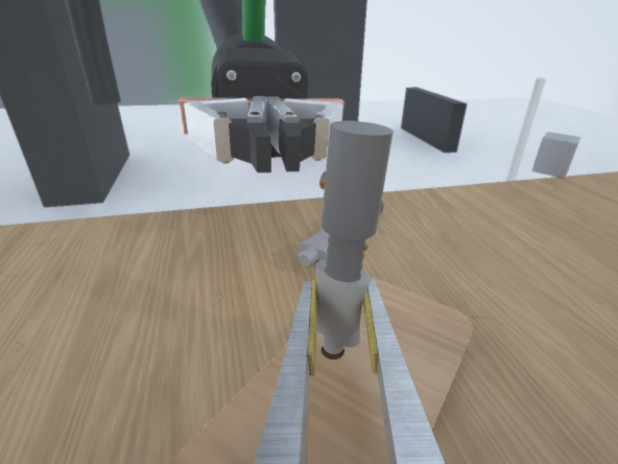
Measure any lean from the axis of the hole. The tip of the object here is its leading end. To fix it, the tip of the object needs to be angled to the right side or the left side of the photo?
It needs to be angled to the right side.
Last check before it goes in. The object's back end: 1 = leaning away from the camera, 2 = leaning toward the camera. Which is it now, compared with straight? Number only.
1
